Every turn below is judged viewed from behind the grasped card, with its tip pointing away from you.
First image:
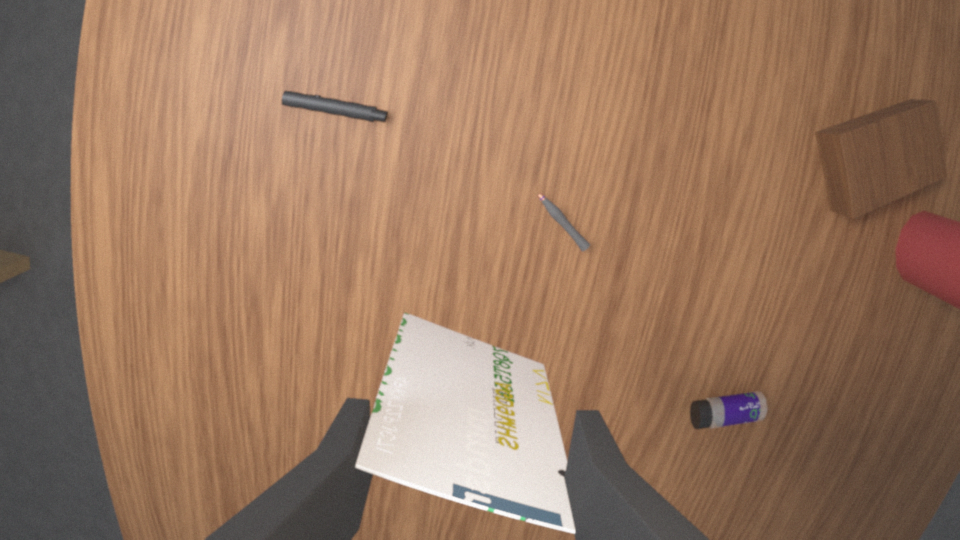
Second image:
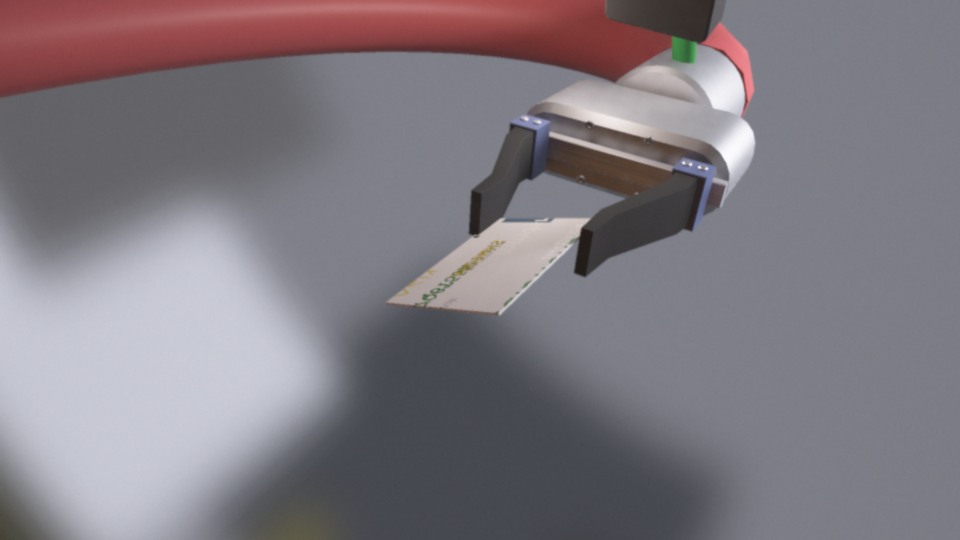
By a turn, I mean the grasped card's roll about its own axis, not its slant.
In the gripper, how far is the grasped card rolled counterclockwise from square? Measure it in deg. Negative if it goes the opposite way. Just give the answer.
-19
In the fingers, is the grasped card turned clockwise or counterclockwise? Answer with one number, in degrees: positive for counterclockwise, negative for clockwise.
-19
